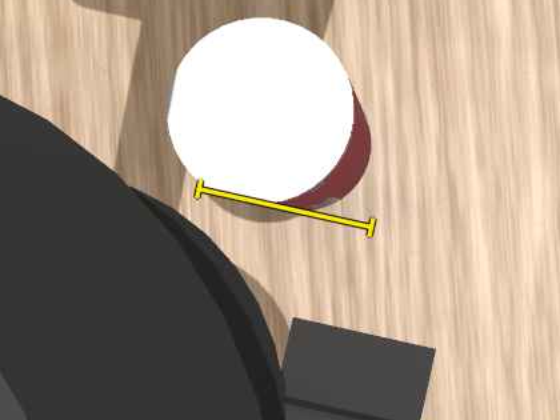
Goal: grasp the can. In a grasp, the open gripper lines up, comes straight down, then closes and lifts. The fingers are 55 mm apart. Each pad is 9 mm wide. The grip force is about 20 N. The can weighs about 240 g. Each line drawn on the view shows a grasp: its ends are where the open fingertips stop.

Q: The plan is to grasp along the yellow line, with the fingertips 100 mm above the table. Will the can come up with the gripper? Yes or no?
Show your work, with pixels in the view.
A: Open fingertips: (198, 188) and (371, 227)
Way in: a finger hits the can at (182, 162).
Answer: No
